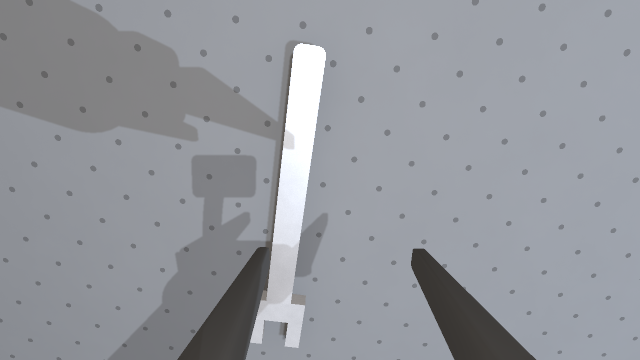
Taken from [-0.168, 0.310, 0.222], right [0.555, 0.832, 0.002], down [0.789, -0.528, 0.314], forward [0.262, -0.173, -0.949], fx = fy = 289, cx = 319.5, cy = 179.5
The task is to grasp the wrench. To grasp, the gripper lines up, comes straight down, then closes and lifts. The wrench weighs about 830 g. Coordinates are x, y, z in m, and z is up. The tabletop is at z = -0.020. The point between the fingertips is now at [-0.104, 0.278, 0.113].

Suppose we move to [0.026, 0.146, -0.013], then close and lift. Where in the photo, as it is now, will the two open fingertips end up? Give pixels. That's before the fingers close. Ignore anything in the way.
[262, 338] and [321, 339]

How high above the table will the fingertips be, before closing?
0.007 m

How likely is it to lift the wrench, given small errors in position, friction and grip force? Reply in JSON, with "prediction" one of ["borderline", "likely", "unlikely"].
{"prediction": "unlikely"}

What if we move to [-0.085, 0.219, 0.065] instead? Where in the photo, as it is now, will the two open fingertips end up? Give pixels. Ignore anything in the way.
[225, 278] and [321, 279]

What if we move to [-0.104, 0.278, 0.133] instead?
[260, 287] and [428, 288]
